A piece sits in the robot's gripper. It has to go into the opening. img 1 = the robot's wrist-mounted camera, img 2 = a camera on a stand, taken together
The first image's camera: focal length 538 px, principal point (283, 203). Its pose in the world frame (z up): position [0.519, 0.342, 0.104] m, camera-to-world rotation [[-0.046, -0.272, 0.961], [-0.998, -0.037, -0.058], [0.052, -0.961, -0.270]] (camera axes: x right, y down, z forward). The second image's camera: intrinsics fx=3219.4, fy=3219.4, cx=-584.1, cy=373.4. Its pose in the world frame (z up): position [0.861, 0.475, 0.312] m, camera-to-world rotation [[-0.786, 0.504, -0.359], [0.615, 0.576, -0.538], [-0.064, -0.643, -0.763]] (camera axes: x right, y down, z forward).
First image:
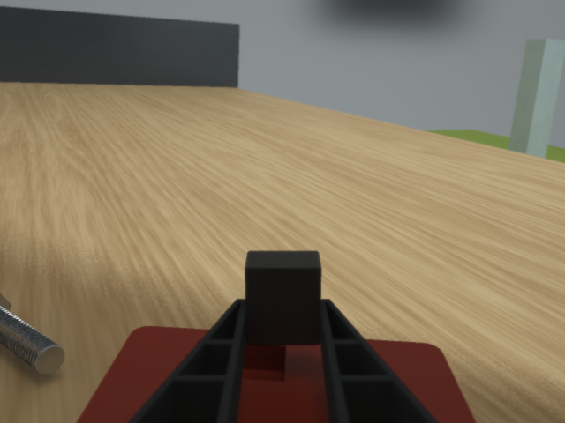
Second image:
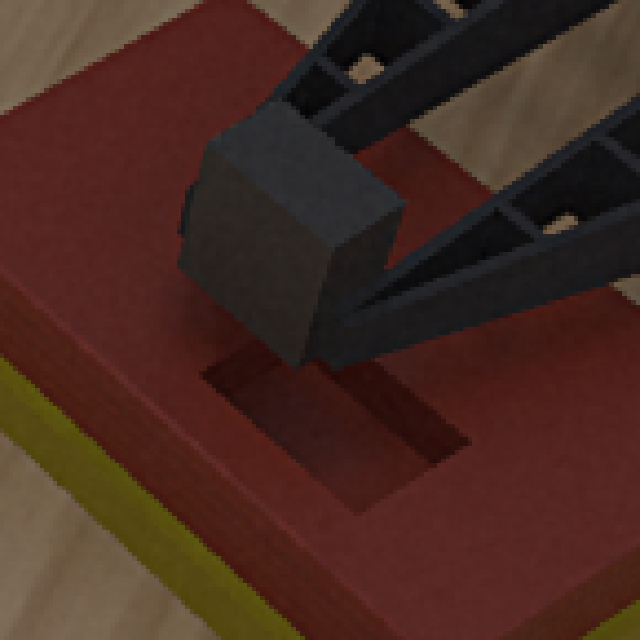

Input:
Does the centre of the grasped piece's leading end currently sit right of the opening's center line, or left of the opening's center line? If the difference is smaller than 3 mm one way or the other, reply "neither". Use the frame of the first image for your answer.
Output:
right
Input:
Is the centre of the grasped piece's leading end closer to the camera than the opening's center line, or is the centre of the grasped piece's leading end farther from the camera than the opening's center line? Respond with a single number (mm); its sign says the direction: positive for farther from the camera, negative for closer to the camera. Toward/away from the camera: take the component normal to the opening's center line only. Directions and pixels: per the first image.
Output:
-0.5
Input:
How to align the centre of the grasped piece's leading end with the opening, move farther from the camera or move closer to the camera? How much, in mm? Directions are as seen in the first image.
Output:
0.5 mm farther
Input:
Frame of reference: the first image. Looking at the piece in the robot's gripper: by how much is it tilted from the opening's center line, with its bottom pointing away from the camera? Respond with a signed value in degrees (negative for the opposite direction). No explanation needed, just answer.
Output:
0
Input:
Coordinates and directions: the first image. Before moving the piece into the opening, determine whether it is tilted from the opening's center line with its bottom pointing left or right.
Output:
right
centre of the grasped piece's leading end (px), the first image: (283, 336)
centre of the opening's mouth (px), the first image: (238, 359)
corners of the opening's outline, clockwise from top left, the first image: (197, 340), (286, 346), (284, 381), (185, 375)
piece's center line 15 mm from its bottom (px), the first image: (283, 284)
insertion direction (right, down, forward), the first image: [-0.05, 0.96, 0.27]
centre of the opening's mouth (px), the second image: (333, 407)
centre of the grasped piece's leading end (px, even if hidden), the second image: (270, 299)
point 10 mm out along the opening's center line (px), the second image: (346, 350)
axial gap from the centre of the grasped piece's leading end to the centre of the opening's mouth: 8.1 mm
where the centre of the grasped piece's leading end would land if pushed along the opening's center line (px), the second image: (260, 345)
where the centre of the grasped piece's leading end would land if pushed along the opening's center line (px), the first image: (281, 362)
